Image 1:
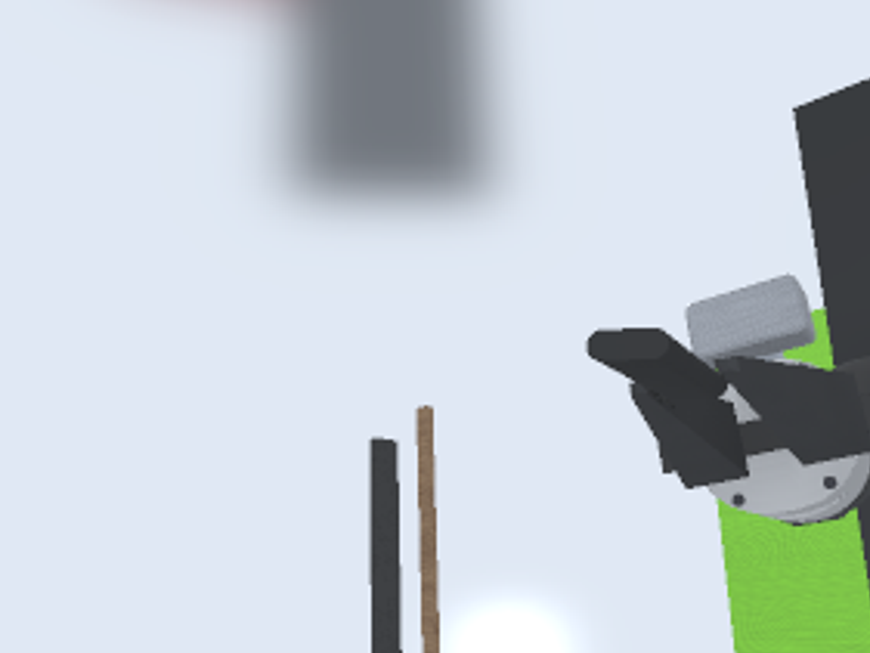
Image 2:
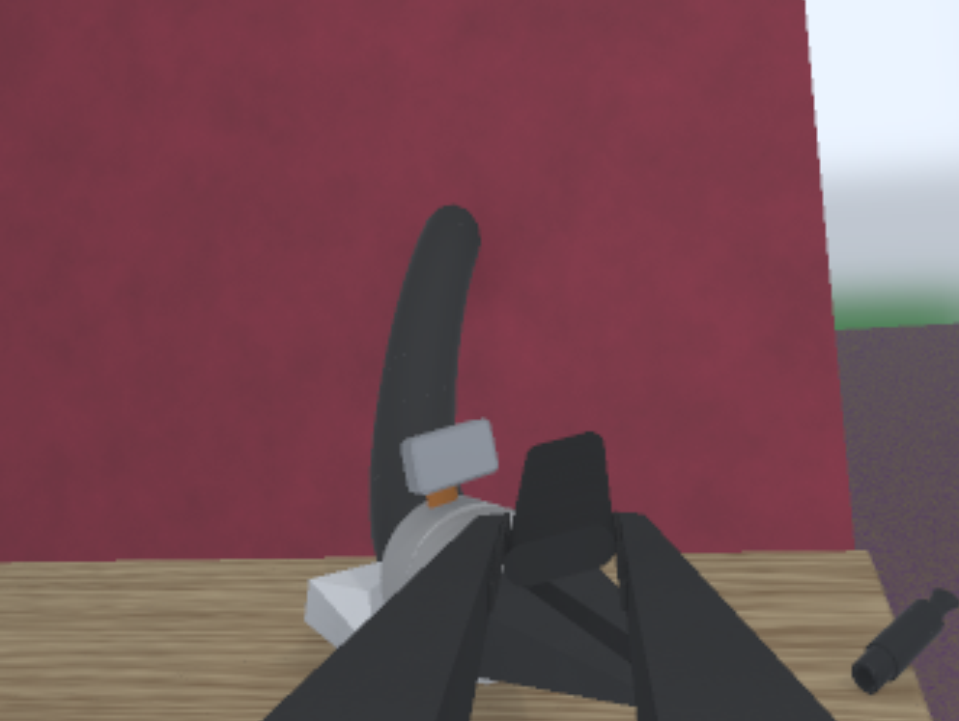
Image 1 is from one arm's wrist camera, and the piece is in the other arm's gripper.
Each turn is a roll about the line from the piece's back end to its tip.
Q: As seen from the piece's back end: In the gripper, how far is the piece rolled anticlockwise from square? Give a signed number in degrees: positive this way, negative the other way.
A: 14

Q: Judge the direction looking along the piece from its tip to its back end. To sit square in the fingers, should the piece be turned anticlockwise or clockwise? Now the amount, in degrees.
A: Anticlockwise, 14°
